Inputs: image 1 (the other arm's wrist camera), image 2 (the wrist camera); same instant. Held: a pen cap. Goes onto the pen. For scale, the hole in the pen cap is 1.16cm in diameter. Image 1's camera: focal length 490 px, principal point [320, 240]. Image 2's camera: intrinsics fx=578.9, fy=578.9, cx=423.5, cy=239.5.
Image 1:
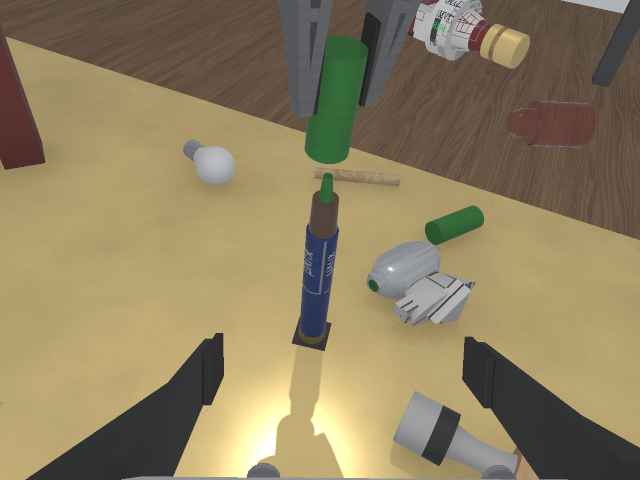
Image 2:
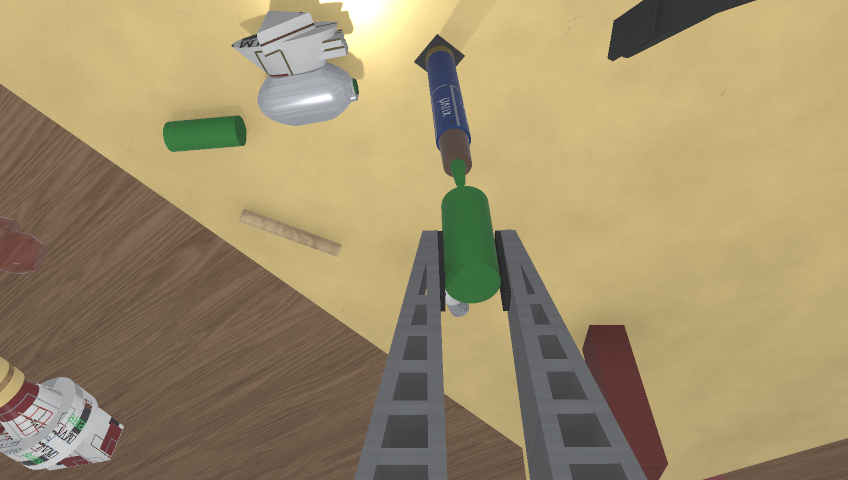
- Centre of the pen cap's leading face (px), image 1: [326, 150]
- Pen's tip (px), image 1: [328, 175]
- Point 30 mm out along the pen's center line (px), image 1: [336, 94]
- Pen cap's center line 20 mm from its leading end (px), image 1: [335, 94]
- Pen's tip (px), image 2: [460, 183]
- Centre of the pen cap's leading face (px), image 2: [464, 205]
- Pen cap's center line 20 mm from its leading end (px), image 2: [469, 248]
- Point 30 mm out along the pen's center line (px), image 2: [471, 246]
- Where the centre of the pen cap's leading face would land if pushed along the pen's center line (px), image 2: [461, 188]
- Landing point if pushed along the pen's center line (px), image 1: [324, 172]
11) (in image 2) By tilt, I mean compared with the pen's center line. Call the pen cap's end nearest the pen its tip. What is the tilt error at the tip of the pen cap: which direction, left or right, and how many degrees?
Right, 2°
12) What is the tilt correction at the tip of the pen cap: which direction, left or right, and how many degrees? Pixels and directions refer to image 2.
Left, 2°
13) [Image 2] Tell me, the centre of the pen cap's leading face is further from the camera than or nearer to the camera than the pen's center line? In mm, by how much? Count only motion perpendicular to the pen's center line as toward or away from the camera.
1.9 mm further
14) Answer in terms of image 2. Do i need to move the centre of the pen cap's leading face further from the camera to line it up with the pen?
No
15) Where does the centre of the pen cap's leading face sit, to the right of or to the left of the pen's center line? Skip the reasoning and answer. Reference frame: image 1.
Left
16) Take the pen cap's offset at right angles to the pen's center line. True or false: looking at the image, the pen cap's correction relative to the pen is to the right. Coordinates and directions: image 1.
True
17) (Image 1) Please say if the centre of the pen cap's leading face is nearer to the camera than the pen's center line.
No
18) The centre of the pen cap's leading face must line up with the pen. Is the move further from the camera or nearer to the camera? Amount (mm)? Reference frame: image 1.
1.4 mm nearer
